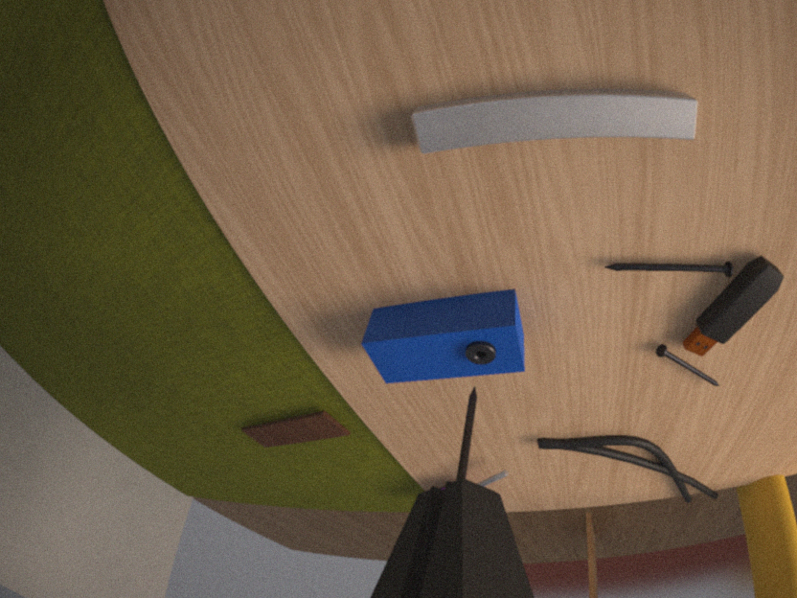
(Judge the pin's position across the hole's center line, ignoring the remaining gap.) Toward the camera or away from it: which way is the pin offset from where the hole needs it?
Toward
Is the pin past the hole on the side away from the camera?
No
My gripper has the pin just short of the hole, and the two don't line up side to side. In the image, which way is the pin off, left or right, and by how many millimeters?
Left, 1.2 mm
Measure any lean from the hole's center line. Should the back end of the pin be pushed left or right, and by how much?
Right, 3°
